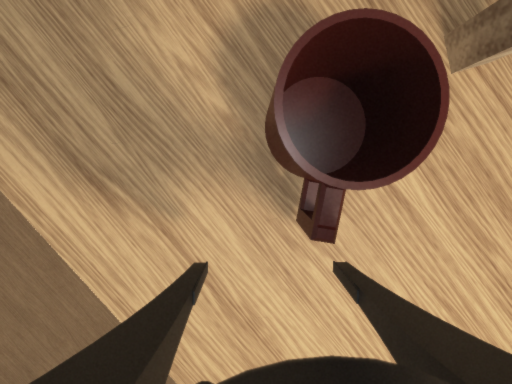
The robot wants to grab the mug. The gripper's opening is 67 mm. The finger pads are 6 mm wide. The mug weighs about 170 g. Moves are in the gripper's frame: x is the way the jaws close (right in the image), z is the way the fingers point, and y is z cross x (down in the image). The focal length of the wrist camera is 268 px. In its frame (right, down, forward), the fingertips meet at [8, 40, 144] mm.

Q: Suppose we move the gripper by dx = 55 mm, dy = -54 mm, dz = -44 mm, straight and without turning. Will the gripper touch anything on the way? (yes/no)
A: no

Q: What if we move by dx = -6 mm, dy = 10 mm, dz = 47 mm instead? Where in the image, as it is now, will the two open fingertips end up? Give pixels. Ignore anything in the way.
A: [210, 255] and [304, 255]

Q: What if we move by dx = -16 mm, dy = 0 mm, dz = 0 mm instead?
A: [178, 267] and [303, 266]

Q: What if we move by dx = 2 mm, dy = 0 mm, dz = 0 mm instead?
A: [211, 266] and [335, 266]
